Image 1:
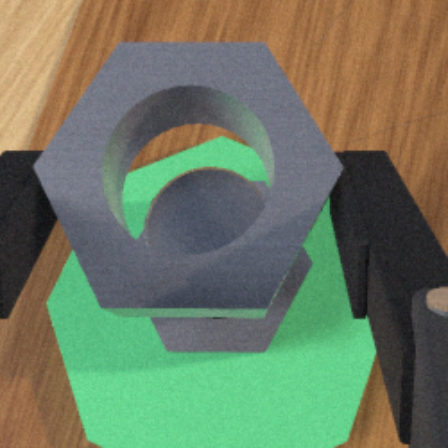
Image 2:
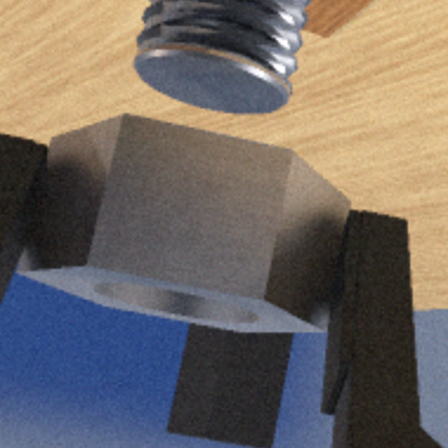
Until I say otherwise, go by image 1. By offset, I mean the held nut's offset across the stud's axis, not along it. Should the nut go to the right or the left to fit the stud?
It should go to the right.
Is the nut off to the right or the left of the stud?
It's off to the left.
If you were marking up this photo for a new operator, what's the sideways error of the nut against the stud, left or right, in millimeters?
Left, 1.6 mm
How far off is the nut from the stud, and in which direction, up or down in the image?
3.9 mm up
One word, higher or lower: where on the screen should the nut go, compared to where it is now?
lower
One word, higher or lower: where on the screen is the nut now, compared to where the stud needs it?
higher
